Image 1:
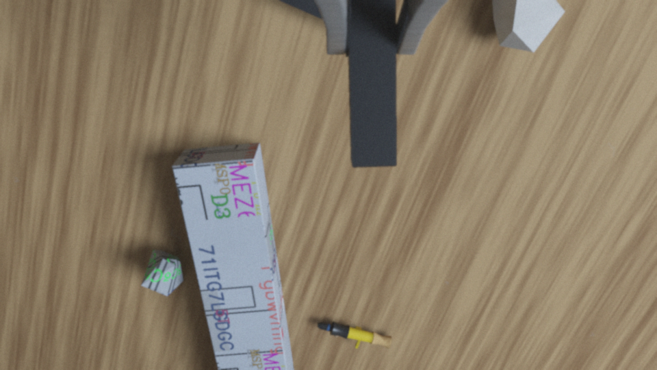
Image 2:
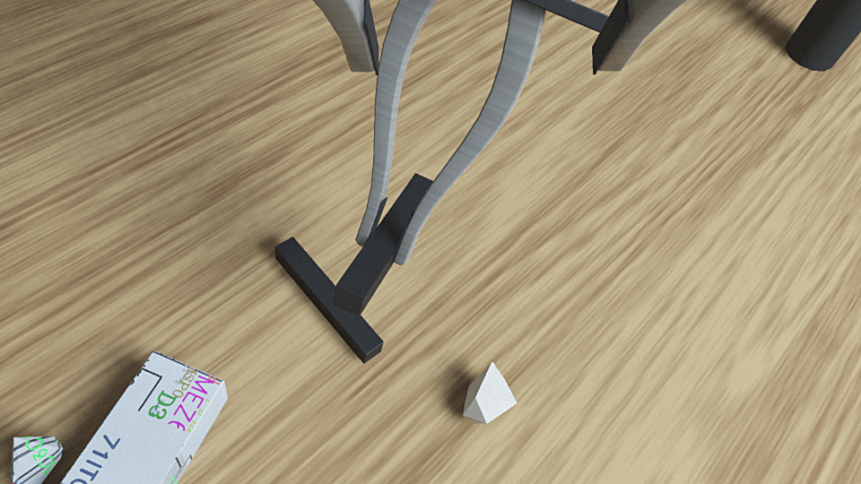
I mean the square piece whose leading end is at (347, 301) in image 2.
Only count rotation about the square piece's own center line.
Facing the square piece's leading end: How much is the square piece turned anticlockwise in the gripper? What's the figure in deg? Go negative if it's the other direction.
0

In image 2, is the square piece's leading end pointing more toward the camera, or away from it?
Toward

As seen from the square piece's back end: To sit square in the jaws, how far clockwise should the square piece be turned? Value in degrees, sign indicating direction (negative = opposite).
0
